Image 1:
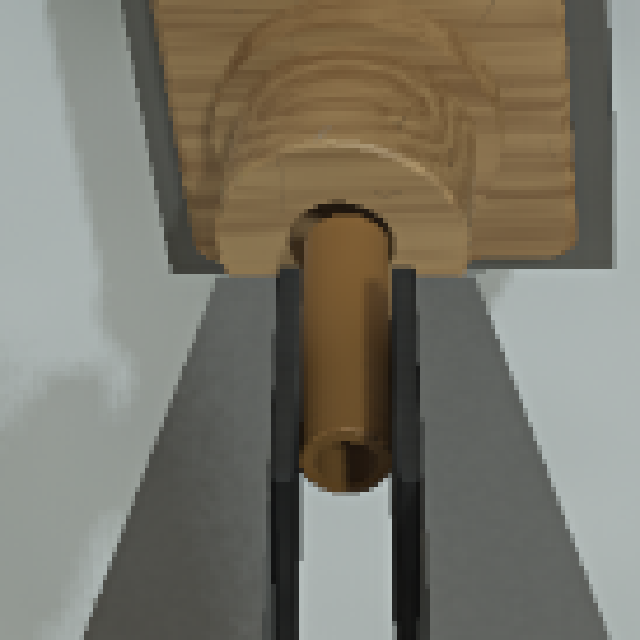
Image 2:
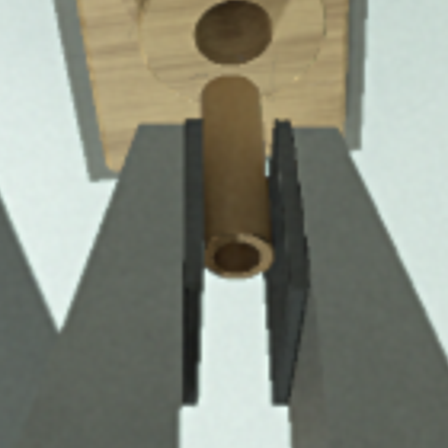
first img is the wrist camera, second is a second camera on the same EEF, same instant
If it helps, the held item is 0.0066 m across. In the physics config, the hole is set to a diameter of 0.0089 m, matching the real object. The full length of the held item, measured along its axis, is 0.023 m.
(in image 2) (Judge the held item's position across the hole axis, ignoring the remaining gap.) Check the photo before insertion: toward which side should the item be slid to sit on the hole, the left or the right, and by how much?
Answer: The right, 1.8 mm

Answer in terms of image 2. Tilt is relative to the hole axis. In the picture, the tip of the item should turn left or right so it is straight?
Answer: left

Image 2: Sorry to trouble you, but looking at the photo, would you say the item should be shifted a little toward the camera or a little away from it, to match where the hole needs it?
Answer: toward
